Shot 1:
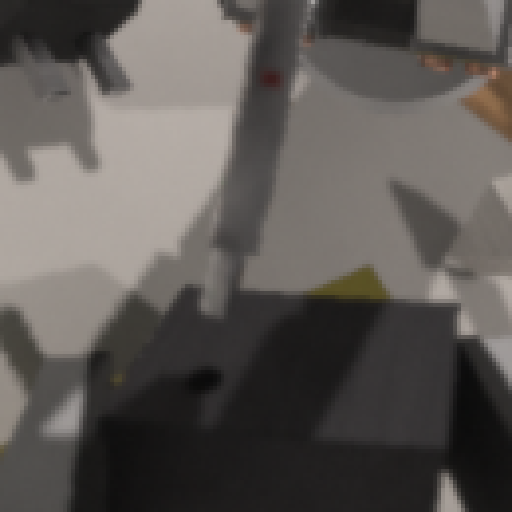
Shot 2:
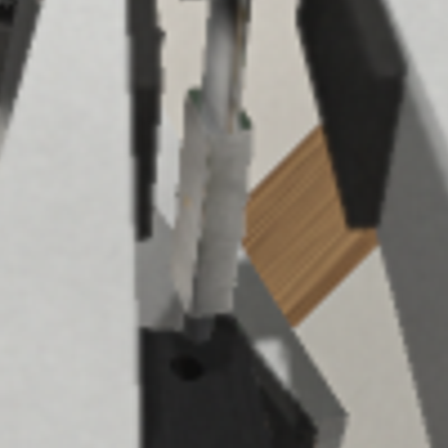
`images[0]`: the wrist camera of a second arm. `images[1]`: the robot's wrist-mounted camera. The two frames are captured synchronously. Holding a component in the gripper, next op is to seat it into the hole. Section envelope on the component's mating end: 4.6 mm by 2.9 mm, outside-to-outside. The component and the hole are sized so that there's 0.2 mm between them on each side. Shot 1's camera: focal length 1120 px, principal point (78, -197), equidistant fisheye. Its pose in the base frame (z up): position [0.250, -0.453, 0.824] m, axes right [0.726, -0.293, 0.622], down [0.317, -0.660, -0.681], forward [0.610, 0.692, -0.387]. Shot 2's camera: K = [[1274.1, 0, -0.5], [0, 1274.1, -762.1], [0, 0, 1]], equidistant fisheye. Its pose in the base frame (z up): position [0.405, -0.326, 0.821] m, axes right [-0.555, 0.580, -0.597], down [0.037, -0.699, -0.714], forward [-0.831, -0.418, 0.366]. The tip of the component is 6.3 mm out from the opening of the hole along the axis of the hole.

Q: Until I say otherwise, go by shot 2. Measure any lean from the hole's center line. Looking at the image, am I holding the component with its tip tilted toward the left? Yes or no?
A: No
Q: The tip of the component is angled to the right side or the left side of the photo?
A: It is angled to the right side.
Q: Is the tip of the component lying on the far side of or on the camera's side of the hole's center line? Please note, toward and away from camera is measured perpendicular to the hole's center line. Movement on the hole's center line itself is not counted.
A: camera's side
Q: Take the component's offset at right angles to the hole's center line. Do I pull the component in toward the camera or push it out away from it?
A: Push it out away from the camera, 2 mm.
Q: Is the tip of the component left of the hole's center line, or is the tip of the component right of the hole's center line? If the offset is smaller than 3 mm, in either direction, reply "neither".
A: neither
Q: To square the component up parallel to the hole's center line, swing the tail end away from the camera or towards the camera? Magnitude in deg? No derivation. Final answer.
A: 16 deg away
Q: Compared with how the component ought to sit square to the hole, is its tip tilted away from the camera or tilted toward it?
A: Away from the camera
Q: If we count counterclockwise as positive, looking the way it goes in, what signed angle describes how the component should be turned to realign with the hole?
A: -12°
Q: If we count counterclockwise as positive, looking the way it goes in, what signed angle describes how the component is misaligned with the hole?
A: 12°
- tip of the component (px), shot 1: (216, 310)
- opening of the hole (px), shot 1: (203, 380)
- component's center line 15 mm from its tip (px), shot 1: (255, 142)
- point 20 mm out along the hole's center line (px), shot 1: (206, 166)
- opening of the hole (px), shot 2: (187, 367)
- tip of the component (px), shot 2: (195, 327)
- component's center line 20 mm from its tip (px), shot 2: (211, 188)
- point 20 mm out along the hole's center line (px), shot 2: (231, 209)
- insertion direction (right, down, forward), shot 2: [-0.17, 0.95, -0.25]
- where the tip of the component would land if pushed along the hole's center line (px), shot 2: (181, 375)
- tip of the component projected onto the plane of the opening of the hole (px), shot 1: (215, 373)
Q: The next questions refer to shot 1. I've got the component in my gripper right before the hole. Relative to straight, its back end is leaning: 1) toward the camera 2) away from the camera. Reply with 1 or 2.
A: 2
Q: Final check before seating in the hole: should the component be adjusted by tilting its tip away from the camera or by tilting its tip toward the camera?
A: It should be adjusted by tilting its tip 12° away from the camera.
